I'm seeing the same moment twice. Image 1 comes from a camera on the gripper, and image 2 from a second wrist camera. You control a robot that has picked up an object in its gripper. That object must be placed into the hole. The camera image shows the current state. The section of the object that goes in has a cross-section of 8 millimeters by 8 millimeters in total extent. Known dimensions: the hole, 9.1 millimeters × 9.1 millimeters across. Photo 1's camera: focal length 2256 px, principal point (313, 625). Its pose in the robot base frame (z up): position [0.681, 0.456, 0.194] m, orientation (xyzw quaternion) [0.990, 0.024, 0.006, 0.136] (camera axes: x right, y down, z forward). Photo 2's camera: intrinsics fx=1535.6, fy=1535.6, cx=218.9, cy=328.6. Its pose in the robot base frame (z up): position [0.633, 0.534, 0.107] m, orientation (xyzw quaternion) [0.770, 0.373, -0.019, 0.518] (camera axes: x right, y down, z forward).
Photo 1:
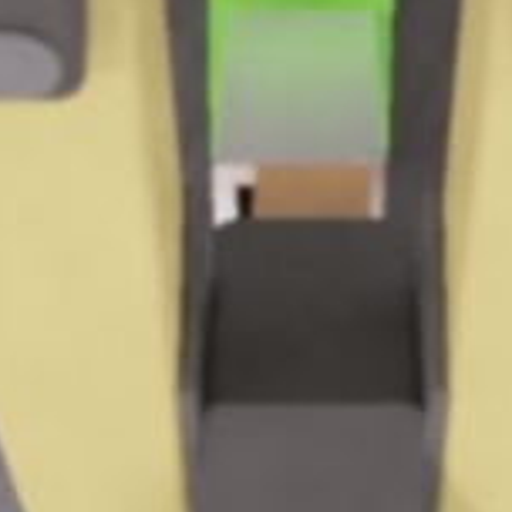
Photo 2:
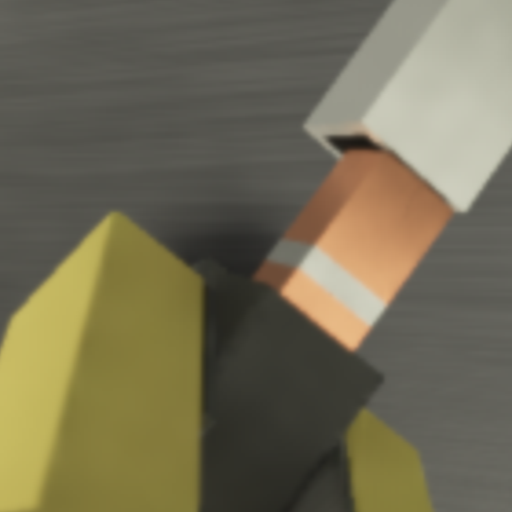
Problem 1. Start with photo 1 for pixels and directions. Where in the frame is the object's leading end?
(312, 210)

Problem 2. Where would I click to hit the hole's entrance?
(298, 242)

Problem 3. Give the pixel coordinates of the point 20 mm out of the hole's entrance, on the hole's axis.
(296, 383)

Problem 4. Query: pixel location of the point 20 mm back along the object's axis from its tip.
(312, 365)

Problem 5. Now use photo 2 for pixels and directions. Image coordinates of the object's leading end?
(400, 178)

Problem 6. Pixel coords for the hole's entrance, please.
(381, 168)

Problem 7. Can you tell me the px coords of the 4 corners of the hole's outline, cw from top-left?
(321, 136), (366, 133), (443, 202), (394, 200)

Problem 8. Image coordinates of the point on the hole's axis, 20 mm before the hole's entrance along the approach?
(246, 358)

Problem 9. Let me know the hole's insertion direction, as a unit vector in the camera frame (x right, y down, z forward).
[0.58, -0.81, 0.14]

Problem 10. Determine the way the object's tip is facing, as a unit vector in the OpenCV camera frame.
[0.59, -0.80, 0.08]

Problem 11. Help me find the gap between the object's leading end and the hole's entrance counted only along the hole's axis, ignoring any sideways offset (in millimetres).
0

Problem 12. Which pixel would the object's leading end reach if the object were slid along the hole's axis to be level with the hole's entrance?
(403, 175)

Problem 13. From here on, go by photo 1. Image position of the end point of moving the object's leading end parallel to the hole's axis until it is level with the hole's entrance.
(312, 208)

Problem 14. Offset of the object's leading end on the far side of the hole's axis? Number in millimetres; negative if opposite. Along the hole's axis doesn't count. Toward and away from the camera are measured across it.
-3

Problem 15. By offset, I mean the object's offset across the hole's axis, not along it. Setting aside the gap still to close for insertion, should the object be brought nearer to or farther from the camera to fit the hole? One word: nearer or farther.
farther

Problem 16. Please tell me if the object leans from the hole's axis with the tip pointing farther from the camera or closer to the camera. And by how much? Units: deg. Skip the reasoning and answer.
3° closer

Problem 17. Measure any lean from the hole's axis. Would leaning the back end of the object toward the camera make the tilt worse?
No

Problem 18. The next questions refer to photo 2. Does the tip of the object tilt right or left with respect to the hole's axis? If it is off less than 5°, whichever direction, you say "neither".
neither

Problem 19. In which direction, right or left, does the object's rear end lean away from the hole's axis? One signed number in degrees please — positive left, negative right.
1
